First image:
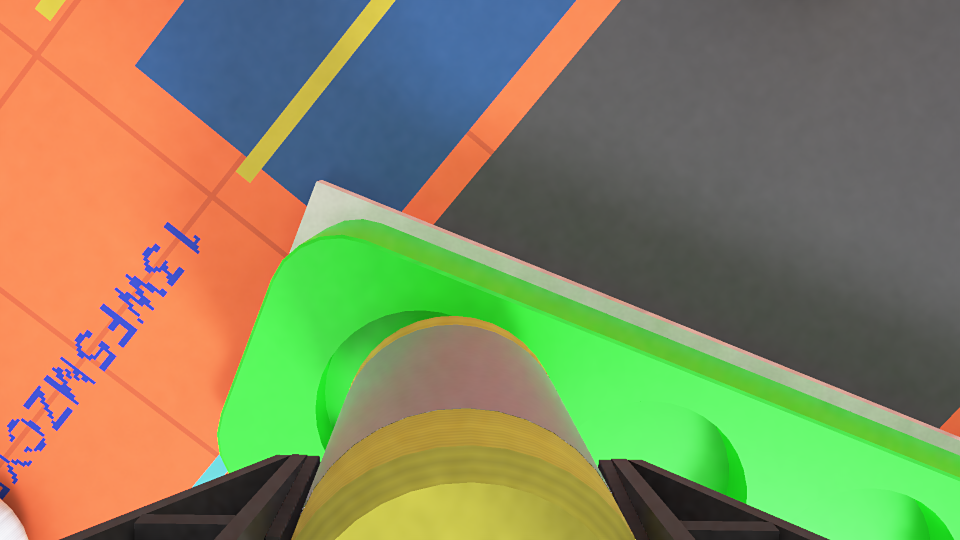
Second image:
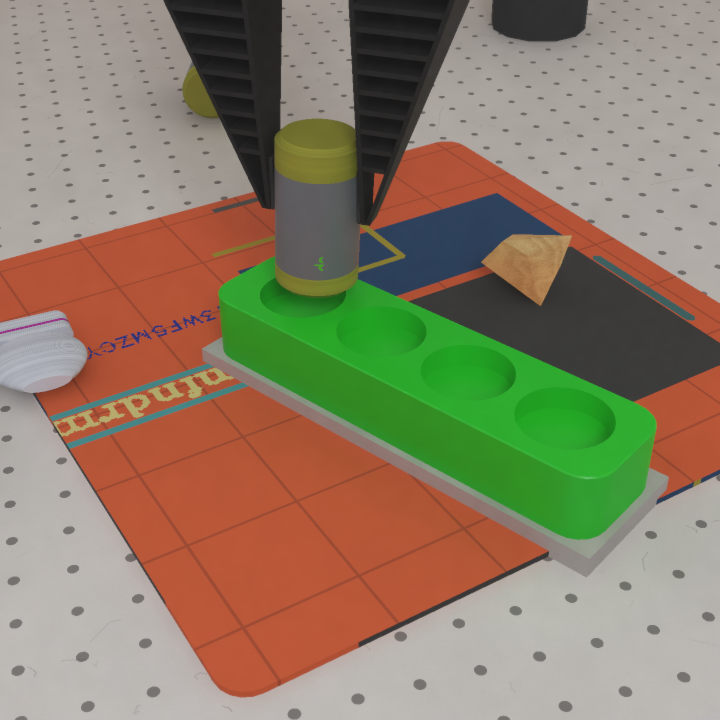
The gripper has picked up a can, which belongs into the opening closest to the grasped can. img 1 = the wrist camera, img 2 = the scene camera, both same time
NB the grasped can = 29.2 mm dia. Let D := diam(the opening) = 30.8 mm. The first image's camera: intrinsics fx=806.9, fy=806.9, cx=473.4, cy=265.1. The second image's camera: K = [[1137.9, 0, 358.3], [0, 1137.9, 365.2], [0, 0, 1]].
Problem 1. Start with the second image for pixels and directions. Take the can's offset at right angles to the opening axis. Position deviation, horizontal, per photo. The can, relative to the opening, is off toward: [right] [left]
Right

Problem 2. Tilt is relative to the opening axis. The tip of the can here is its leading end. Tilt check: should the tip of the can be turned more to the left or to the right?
right

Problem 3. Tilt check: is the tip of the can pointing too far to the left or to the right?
left

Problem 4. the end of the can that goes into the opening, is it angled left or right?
left
